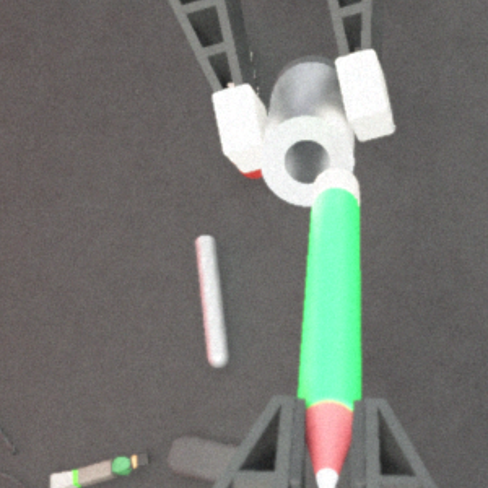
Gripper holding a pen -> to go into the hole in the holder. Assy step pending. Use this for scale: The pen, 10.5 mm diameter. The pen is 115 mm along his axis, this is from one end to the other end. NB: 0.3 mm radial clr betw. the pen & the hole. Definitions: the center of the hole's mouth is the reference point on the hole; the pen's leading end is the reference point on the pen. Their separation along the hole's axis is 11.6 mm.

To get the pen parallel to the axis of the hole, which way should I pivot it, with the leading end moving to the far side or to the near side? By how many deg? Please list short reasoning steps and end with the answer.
If it were straight, the pen would be seen about 23° from end-on
It's seen about 23° from end-on
Its back end leans 23 - 23 = 0°
Answer: 0 degrees
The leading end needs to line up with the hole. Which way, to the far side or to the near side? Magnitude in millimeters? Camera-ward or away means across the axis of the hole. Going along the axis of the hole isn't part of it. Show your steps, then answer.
Leading end at x=336, y=188, hole at x=307, y=162
Gap along the axis ≈ 11.6 mm
Pushed straight in, it lands at x=337, y=169
Its miss has a component of 5.5 px to the far side
Scale that way ≈ 4.01 px/mm
Offset = 5.5 / 4.01 = 1.4 mm
Answer: near side, 1.4 mm
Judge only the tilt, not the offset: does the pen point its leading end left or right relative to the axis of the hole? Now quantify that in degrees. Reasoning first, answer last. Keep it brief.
Leading end at x=336, y=188
50 mm back along its center line: x=333, y=290
If it were straight, that would be at x=333, y=289
The difference has a component of 0.1 px right
At about 5.15 px/mm, that's 0.1 / 5.15 = 0.0 mm
Its back end leans asin(0.0 / 50) = 0° that way
Answer: 0 degrees
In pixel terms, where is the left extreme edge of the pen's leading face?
x=318, y=187
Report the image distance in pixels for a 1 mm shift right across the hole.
4.2
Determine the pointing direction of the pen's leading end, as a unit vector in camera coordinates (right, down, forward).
[0.02, -0.58, 0.82]
